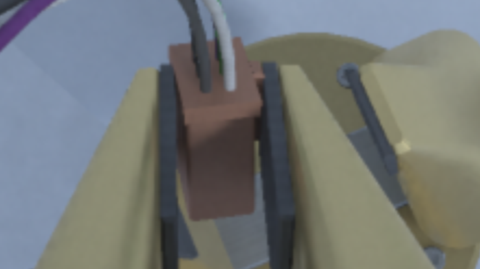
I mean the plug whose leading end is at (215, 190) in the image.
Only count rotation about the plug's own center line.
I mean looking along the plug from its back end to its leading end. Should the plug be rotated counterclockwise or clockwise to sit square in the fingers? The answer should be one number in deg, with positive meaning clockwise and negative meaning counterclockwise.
+7.8

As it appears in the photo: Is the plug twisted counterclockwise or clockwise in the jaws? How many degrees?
counterclockwise, 7.8°
